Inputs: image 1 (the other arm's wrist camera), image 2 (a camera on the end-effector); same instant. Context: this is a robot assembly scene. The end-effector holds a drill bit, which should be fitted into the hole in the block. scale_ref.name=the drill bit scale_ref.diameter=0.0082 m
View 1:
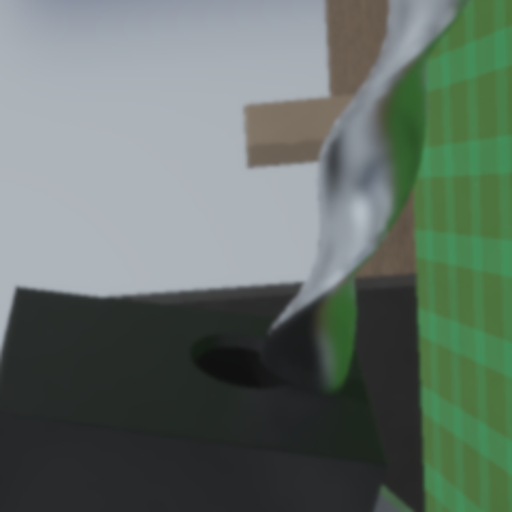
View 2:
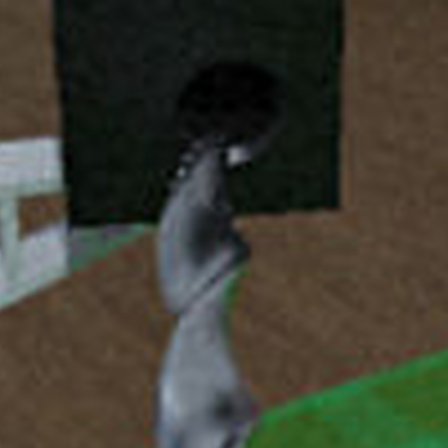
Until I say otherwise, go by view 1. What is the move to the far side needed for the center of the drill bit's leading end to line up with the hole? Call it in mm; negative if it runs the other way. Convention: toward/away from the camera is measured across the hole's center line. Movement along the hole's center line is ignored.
1.6
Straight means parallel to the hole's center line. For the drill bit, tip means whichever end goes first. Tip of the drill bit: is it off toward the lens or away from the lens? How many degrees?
Away from the lens, 5°
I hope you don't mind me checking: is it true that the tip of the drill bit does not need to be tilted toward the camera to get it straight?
No
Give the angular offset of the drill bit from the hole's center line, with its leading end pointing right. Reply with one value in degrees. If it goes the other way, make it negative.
-4
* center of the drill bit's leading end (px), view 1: (298, 374)
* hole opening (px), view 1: (244, 360)
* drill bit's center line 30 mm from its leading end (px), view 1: (395, 81)
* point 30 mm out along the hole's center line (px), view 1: (307, 58)
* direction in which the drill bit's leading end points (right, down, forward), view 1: [-0.10, 0.80, 0.59]
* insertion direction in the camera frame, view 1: [-0.07, 0.86, 0.50]
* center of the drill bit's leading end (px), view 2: (204, 164)
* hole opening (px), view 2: (230, 112)
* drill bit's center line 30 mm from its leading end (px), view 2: (208, 380)
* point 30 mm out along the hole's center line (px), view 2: (277, 305)
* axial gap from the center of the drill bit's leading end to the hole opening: 0.5 mm
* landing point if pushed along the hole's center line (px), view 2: (203, 160)
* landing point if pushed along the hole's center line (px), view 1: (297, 379)
